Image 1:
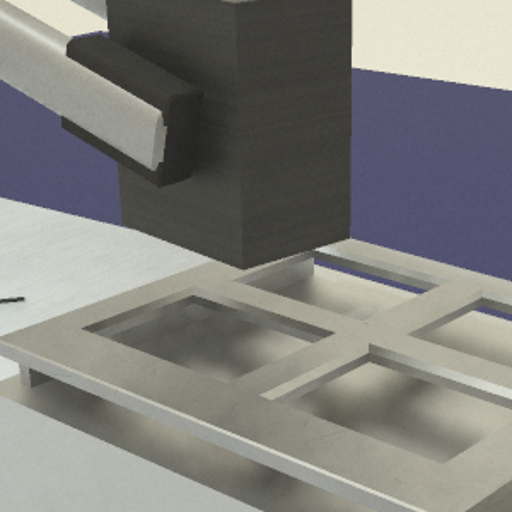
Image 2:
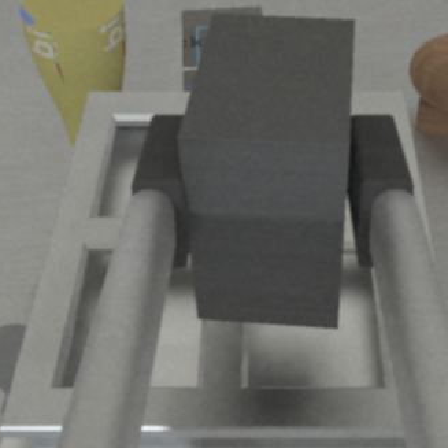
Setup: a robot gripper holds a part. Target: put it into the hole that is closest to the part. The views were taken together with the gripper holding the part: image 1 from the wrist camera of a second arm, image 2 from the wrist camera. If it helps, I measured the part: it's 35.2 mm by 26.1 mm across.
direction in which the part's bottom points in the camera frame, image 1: [-0.02, 0.90, 0.44]
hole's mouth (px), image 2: x=313, y=309
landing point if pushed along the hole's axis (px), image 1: x=238, y=318
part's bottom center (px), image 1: x=235, y=231

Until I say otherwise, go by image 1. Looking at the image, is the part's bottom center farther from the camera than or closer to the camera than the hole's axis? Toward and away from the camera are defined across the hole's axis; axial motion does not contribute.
farther

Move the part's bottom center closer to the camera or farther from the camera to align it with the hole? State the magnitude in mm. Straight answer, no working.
5 mm closer
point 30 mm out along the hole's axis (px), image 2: x=318, y=210
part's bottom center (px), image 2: x=276, y=253

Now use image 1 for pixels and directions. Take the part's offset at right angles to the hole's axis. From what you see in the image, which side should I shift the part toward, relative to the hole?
The left

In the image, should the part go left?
Yes

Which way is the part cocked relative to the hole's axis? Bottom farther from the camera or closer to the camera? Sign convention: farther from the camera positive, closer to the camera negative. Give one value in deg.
0
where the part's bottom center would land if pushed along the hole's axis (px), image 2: x=275, y=308
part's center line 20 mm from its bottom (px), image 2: x=275, y=180

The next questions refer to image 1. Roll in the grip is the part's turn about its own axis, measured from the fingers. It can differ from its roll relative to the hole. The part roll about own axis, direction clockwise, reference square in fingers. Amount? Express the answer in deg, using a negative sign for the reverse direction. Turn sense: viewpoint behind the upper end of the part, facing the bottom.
6
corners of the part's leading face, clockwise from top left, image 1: x=121, y=225, x=228, y=198, x=350, y=238, x=243, y=270

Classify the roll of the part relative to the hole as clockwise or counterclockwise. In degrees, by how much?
6° clockwise
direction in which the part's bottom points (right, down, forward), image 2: [0.01, 0.76, 0.65]
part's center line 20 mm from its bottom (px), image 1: x=231, y=125
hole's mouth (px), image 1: x=208, y=330

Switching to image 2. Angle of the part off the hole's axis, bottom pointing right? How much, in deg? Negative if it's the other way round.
1
